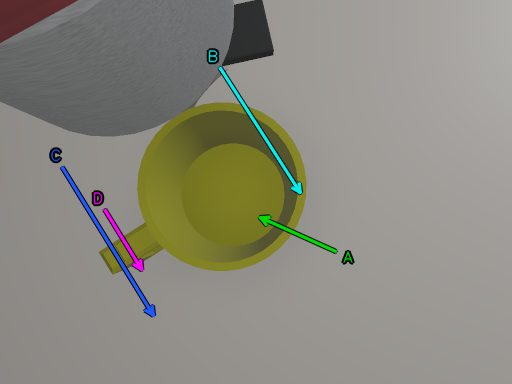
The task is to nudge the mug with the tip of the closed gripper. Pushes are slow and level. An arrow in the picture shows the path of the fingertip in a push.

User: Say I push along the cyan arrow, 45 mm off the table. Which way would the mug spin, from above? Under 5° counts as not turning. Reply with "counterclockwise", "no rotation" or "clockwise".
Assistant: clockwise
